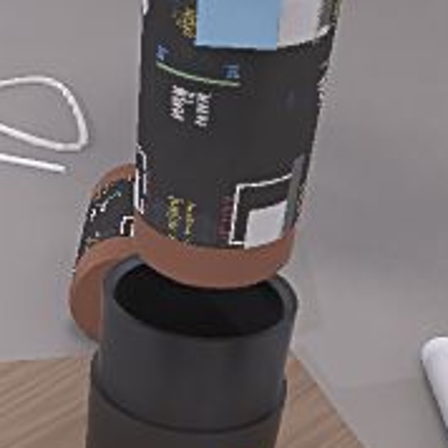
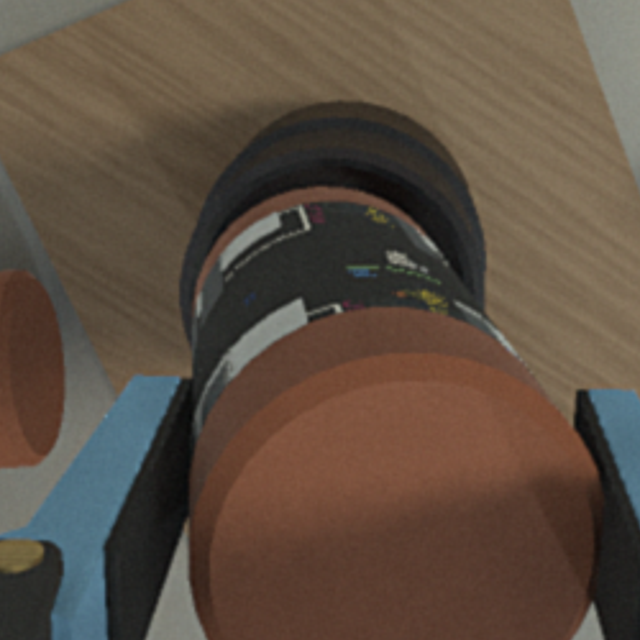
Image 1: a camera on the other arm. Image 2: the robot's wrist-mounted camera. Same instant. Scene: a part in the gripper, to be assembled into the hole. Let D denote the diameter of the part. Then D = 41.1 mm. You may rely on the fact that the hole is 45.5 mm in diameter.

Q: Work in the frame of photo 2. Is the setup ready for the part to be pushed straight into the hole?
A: Not yet. Tilt the part's tail end 9 deg left, pivoting on its leading end. Then slide it straight in.
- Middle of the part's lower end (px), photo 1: [211, 246]
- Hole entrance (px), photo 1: [199, 290]
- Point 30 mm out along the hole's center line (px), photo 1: [214, 183]
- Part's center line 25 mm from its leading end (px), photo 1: [221, 158]
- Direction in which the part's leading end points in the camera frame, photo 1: [-0.01, 0.72, 0.70]
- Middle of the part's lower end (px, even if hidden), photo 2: [322, 310]
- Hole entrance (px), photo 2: [332, 299]
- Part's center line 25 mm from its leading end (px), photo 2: [338, 360]
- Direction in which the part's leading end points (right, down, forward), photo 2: [-0.16, -0.28, 0.95]
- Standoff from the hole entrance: 12.9 mm
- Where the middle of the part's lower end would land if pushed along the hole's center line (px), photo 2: [327, 291]
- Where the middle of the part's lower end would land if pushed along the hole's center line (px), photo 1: [205, 289]

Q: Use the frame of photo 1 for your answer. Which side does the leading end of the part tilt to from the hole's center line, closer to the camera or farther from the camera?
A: Farther

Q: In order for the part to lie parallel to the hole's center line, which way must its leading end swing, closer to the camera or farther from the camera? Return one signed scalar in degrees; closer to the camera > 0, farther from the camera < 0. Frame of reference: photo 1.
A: 9
